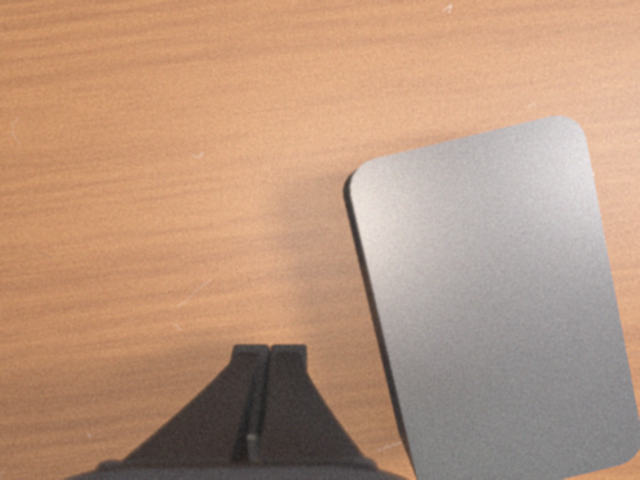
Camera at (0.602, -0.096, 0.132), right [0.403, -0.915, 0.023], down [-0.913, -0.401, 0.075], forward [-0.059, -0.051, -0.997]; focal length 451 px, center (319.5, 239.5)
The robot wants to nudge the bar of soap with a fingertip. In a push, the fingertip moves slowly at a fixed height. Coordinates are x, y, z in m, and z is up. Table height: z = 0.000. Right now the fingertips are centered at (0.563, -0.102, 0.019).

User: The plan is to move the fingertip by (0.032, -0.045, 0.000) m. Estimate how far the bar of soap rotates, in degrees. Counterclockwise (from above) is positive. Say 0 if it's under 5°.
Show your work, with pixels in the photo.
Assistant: The push goes from (270, 354) to (484, 310).
In the photo, it goes mostly right.
The center of mass is at (480, 305). Projected to the push's height, it's at (488, 310).
The push's line passes through the center of mass.
Pushing right, through the center of mass, slides it with almost no turn.
Answer: 0

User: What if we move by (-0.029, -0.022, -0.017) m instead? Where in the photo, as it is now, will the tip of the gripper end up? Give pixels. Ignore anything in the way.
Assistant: (303, 451)
